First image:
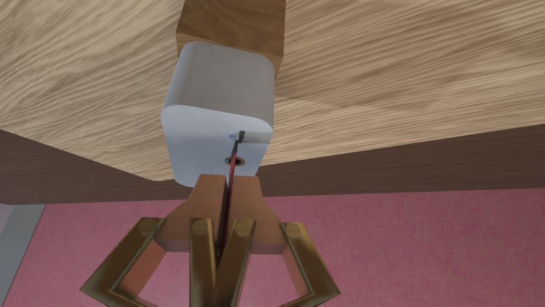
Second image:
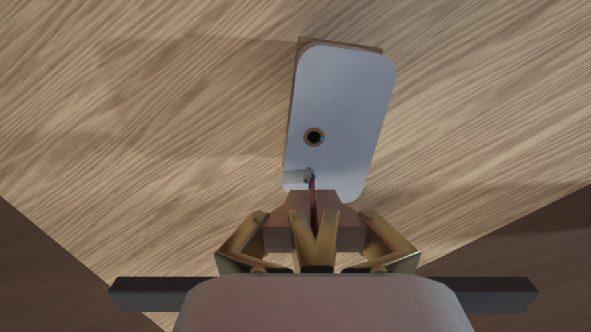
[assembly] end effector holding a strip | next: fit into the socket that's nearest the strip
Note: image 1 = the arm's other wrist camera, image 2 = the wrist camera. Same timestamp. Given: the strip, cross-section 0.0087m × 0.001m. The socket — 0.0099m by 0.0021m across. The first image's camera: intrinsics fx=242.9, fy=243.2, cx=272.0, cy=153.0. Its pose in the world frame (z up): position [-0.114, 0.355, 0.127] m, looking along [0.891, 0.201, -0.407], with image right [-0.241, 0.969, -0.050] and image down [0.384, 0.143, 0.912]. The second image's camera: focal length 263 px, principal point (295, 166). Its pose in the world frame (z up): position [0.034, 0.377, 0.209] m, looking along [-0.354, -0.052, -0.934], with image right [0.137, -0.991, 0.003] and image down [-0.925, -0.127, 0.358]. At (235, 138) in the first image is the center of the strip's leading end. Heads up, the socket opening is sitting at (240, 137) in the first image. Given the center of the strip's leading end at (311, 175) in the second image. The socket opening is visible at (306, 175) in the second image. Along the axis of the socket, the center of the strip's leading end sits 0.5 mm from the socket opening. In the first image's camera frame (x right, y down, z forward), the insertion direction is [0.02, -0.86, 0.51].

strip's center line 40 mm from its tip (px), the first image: (224, 232)
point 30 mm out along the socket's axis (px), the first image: (233, 205)
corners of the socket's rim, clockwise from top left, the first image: (239, 130), (245, 131), (241, 143), (237, 143)
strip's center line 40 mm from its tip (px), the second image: (313, 231)
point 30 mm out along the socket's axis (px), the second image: (308, 209)
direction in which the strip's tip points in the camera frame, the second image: [0.02, -0.53, 0.85]
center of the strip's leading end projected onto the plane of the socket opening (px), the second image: (310, 175)
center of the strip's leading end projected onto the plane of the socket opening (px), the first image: (235, 137)
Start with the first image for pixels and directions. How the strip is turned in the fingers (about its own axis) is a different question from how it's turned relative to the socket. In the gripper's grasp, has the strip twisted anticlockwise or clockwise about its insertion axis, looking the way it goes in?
Clockwise
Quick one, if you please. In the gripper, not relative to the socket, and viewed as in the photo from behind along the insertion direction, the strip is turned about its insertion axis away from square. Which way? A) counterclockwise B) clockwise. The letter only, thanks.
B
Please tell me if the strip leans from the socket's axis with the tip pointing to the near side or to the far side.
far side
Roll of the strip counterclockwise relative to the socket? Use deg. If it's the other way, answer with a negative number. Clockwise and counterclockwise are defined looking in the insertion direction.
-5
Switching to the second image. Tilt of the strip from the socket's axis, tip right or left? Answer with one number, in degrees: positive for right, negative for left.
1
